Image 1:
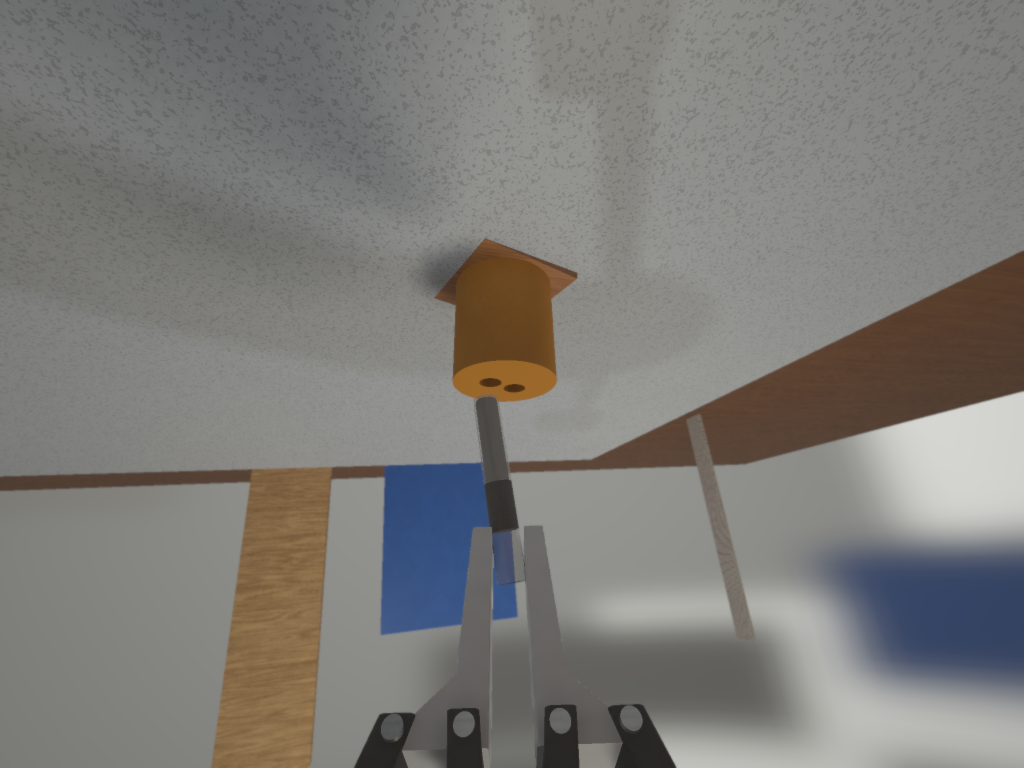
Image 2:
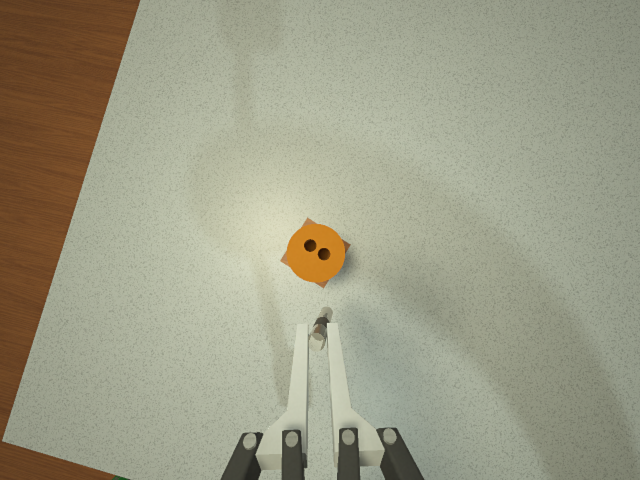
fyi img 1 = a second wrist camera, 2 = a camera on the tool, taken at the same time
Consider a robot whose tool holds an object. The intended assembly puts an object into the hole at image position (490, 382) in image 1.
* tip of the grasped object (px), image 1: [485, 398]
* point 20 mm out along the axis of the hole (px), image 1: [490, 421]
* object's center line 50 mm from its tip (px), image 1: [506, 539]
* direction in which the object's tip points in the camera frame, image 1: [-0.16, -0.91, 0.39]
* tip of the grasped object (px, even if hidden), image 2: [326, 312]
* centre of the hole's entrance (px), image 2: [324, 254]
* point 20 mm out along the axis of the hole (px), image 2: [325, 254]
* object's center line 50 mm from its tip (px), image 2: [319, 333]
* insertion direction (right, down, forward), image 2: [-0.02, 0.05, 1.00]
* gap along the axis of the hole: 25.6 mm
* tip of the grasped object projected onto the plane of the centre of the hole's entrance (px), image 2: [325, 305]
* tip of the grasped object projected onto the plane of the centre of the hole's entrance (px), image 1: [485, 338]
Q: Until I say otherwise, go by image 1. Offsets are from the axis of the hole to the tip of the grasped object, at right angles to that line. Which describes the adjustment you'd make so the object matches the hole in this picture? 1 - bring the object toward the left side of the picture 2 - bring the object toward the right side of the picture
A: 2
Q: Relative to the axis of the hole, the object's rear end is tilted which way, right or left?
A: right
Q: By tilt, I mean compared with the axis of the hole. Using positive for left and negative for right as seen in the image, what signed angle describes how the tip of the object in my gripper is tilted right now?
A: 8°
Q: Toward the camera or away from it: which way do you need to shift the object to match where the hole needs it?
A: Away
